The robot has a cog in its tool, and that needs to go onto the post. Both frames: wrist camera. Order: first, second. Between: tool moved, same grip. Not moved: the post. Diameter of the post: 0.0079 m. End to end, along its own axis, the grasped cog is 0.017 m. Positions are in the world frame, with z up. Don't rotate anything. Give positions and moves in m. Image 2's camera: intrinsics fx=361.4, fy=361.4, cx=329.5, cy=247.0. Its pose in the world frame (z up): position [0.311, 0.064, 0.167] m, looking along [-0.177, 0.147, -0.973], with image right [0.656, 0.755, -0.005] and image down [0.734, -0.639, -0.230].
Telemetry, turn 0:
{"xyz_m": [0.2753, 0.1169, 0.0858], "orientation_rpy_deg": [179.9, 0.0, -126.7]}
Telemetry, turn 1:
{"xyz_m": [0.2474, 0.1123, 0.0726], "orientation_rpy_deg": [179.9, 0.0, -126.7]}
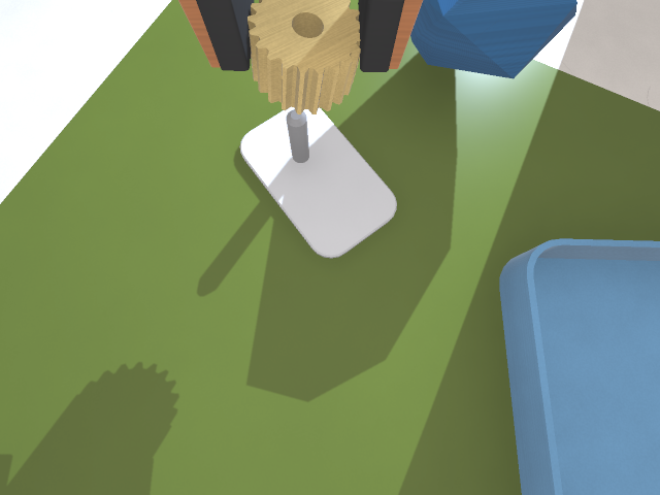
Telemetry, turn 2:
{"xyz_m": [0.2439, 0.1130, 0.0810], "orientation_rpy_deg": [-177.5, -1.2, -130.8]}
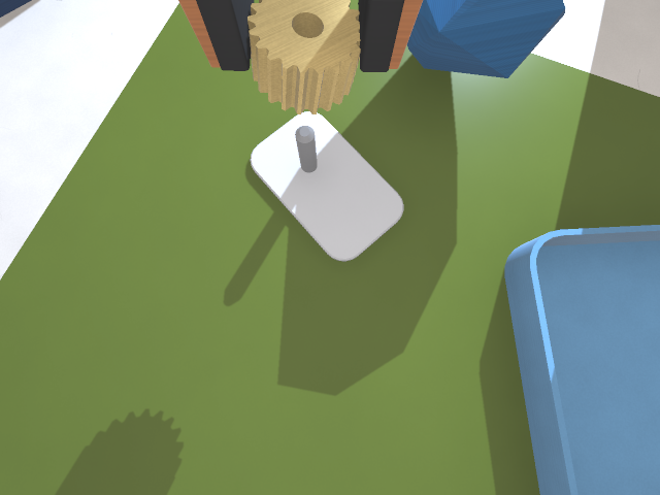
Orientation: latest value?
[-177.5, -1.2, -130.8]
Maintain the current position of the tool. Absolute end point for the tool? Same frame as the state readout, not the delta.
[0.2439, 0.1130, 0.0810]
